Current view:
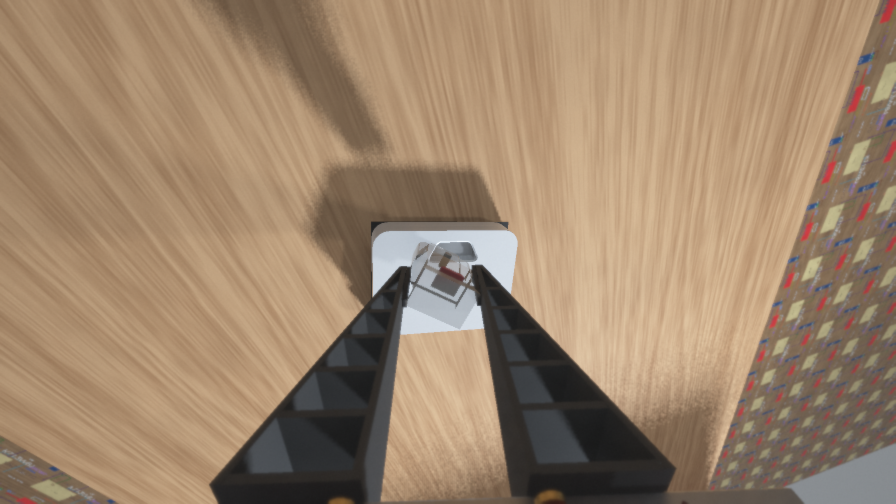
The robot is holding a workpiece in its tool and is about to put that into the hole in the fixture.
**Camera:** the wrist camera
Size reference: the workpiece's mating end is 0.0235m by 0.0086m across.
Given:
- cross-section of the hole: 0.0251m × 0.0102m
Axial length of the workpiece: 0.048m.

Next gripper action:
Swing the workpiece's tail end 12° right, pivoting on its tip. Roll it 24° counterclockwise, as seen from its tail end. Move the workpiece 8.3 mm right and 1.0 mm toward the bottom of the picture. Then guide it straight in.
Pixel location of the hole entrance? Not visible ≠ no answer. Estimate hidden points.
[454, 251]
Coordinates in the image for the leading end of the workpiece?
[441, 256]
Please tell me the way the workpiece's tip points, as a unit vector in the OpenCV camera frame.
[-0.03, -0.33, 0.94]
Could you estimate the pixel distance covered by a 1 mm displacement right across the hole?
1.9
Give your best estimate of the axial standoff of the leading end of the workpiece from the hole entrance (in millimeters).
6.9
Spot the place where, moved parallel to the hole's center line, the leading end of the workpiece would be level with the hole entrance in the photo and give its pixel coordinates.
[438, 251]
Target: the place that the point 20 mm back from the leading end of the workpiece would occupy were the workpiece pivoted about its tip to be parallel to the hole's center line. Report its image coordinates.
[450, 272]
